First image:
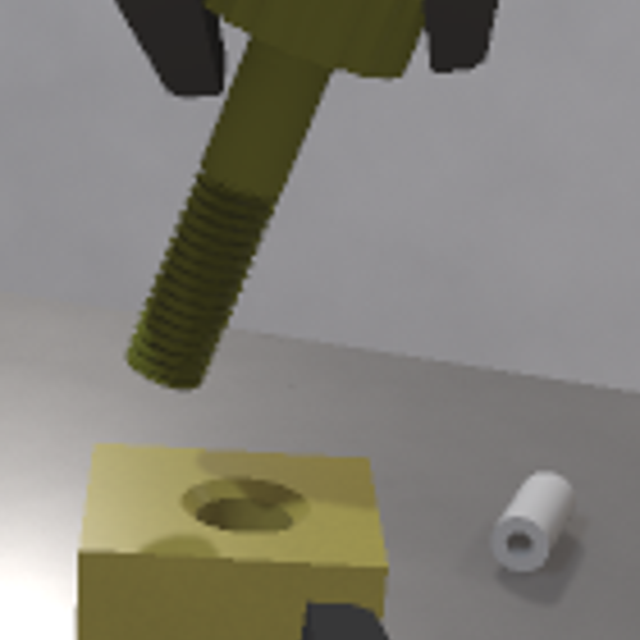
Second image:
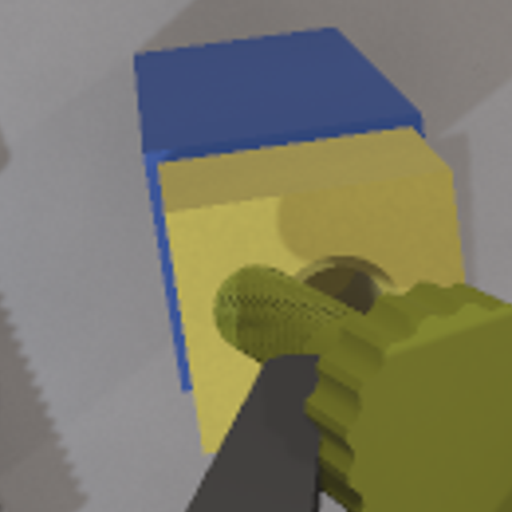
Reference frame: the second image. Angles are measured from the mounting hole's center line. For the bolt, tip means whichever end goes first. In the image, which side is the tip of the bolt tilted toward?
Left

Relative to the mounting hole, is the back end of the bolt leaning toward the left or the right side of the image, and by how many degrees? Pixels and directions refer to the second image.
Toward the right side, 17 degrees

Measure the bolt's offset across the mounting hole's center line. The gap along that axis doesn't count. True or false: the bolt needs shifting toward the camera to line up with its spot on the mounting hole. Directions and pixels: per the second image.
False

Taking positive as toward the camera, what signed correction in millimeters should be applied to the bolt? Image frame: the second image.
-6.9 mm

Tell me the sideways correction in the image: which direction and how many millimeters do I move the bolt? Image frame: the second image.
Right, 7.1 mm
